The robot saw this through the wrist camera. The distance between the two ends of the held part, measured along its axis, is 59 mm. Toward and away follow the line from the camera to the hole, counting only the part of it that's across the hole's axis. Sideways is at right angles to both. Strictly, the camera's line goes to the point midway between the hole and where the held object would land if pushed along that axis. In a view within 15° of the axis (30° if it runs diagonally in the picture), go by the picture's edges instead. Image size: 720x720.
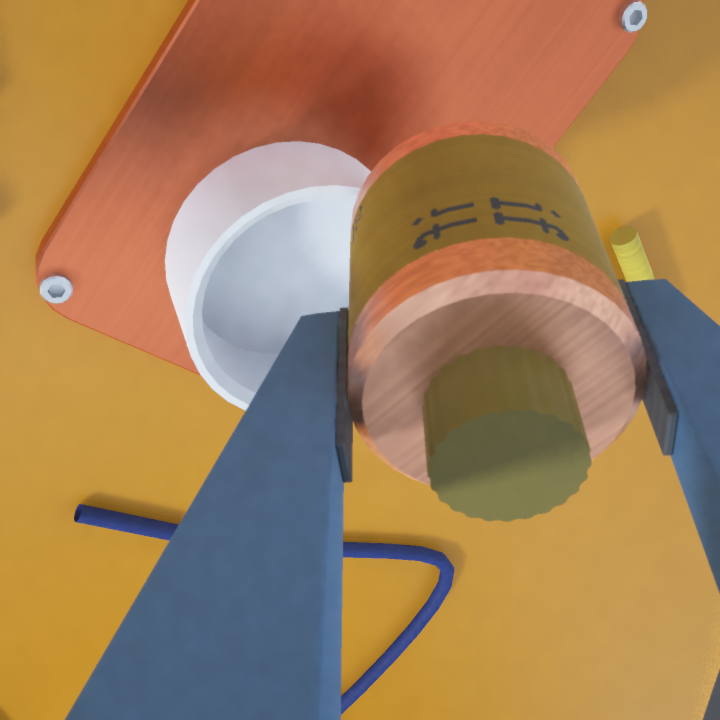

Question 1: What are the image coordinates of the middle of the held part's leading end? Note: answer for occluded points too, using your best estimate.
(465, 224)
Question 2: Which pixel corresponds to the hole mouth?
(318, 311)
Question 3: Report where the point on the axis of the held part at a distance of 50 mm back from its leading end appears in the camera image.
(500, 419)
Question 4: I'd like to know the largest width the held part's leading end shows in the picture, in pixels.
209 px
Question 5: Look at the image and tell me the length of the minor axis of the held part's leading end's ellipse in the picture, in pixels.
177 px
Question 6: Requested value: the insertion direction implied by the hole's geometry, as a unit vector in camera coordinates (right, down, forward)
[-0.33, -0.53, 0.78]
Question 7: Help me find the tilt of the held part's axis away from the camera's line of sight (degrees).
31 degrees
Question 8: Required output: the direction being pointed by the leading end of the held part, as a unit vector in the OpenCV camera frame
[0.00, -0.64, 0.77]
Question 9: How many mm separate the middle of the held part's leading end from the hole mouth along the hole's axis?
6.4 mm
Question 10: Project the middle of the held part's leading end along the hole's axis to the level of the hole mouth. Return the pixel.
(450, 209)
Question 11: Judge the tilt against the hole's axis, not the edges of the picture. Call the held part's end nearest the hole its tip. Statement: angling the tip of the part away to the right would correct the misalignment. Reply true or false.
false
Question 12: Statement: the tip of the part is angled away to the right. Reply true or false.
true
